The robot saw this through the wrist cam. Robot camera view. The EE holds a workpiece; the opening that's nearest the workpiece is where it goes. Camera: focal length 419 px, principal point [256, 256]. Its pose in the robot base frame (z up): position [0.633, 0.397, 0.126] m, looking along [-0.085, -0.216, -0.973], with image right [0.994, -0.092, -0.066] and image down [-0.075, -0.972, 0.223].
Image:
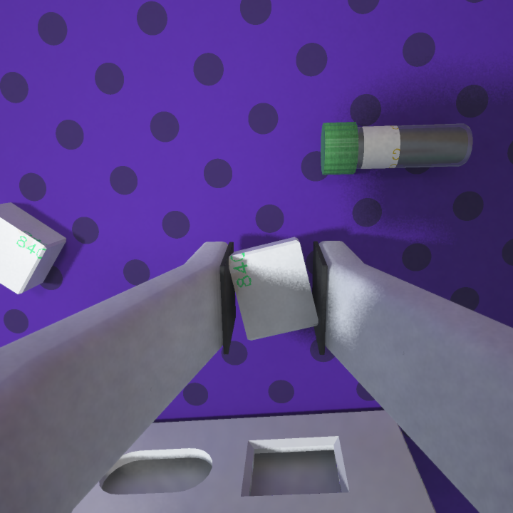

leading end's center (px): [283, 326]
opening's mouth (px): [293, 463]
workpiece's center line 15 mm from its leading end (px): [269, 270]
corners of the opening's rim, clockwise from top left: [253, 444], [333, 440], [341, 487], [248, 490]
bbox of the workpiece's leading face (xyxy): [251, 314, 316, 340]
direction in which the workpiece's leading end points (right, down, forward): [0.24, 0.97, 0.09]
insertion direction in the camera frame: [0.11, 0.97, 0.22]
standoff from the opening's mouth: 40.4 mm
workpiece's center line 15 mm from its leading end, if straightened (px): [278, 270]
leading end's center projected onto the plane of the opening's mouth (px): [296, 463]
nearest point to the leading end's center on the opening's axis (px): [280, 327]
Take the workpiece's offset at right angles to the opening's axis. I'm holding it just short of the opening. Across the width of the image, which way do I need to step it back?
To the left.
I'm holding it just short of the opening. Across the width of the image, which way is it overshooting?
To the right.
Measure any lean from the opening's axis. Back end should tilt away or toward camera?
toward
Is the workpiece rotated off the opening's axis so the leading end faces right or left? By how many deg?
8° right
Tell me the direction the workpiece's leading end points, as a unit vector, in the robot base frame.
[0.16, -0.98, 0.11]
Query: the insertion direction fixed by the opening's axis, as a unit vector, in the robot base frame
[0.01, -1.00, 0.00]
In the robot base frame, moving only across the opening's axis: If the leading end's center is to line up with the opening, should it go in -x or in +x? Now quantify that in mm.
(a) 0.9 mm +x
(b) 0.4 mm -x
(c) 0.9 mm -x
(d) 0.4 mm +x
c
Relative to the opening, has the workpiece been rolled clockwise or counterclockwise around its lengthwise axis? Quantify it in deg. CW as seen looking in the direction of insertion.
1° counterclockwise
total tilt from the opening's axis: 11°
